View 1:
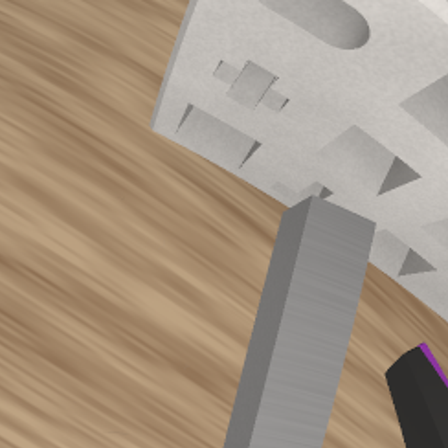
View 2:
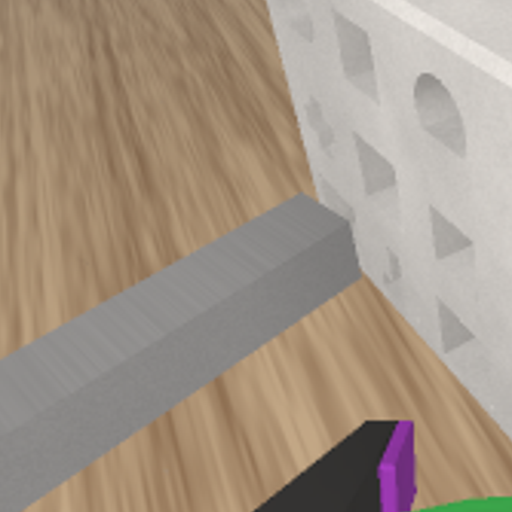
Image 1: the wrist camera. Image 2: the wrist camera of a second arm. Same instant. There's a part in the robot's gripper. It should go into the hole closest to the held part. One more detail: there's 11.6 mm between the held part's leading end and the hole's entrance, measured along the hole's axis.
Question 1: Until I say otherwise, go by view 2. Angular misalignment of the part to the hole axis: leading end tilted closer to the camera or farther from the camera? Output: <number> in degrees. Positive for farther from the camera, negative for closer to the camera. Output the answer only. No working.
+10

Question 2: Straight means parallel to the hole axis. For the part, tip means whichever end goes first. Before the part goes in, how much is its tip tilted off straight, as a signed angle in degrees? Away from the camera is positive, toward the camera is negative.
+10°

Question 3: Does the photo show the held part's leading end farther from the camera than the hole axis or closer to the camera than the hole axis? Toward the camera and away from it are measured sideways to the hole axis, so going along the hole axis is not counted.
farther

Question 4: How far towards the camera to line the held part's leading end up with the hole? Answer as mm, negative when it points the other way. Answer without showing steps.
+4.2

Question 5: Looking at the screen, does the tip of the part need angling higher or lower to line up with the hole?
Lower

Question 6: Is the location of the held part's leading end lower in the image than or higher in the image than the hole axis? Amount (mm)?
lower, 5.9 mm

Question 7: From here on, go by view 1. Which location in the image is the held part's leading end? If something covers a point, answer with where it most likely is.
(328, 216)

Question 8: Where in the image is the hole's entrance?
(366, 163)

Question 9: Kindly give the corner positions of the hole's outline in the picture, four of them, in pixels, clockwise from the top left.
(315, 153), (354, 124), (422, 177), (376, 196)

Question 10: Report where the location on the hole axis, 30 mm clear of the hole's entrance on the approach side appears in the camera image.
(303, 289)

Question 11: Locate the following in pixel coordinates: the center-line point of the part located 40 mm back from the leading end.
(280, 408)

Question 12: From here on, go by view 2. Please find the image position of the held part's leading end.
(332, 235)

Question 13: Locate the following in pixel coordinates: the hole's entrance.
(379, 182)

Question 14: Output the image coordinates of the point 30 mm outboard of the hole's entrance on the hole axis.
(226, 244)

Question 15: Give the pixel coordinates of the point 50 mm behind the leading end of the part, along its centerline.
(66, 399)

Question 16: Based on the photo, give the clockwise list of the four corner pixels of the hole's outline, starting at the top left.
(352, 130), (394, 166), (405, 235), (366, 196)

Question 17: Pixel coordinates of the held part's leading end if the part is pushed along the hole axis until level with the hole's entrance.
(385, 212)

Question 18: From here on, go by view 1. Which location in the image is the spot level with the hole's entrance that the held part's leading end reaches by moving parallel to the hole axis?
(349, 174)
